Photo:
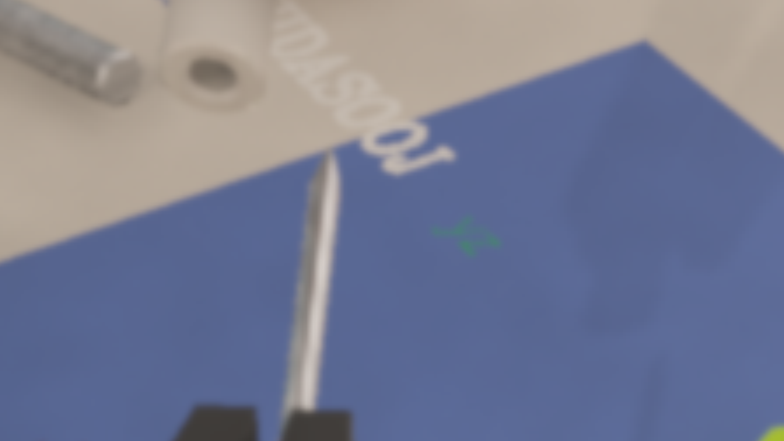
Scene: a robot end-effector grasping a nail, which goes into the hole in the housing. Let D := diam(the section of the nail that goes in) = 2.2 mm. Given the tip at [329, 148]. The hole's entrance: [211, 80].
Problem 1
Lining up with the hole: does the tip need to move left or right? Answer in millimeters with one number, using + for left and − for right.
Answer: 9.3

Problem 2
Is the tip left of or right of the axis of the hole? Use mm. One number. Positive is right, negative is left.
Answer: 9.3

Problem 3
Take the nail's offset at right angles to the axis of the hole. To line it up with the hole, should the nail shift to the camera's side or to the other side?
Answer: the camera's side

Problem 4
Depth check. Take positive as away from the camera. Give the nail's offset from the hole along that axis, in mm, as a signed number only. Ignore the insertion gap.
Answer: +5.0

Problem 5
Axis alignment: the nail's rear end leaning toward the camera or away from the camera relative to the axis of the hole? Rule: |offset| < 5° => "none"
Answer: none

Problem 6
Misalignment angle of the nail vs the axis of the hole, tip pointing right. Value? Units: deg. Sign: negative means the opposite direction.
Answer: 0.0

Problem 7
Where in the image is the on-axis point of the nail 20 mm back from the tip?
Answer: [303, 365]

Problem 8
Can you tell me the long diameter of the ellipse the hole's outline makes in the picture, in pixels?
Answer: 51 px

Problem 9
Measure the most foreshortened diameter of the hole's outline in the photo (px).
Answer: 33 px

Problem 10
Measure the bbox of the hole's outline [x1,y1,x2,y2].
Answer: [186, 63, 236, 97]

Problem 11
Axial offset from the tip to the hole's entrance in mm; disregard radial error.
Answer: 0.2 mm

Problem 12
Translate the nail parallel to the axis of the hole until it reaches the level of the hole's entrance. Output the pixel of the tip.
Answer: [330, 147]

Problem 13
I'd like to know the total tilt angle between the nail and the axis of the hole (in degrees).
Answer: 0.0°
